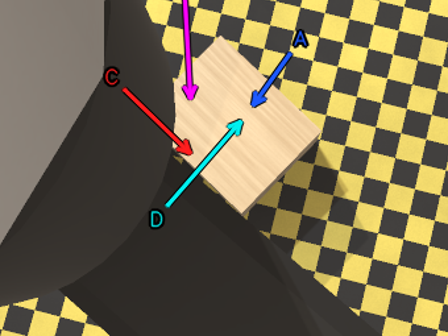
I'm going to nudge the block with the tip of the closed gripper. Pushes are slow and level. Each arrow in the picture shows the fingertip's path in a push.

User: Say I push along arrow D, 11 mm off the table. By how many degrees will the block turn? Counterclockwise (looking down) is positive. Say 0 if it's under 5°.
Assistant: 0
